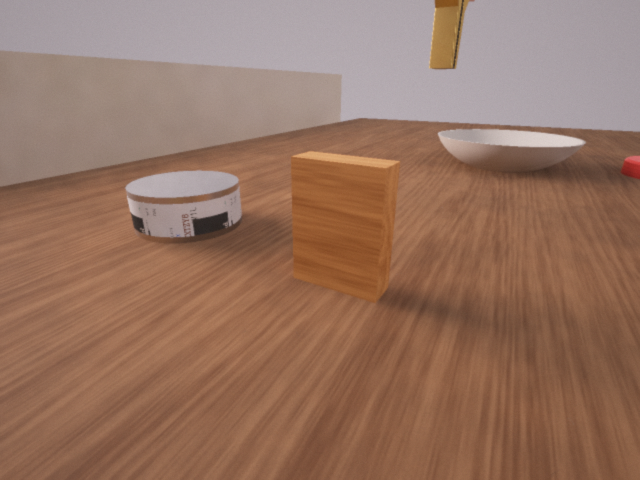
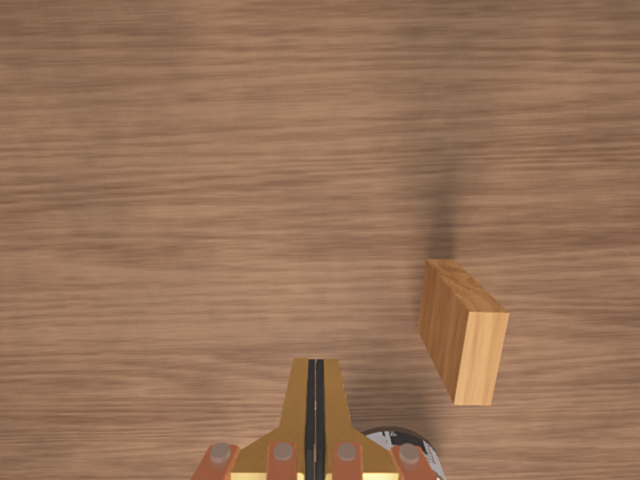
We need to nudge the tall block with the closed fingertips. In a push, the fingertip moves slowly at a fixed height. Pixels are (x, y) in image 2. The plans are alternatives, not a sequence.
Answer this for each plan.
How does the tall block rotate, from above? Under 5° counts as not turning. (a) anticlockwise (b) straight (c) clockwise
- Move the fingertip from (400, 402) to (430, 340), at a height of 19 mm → b
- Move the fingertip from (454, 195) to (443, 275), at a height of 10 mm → b
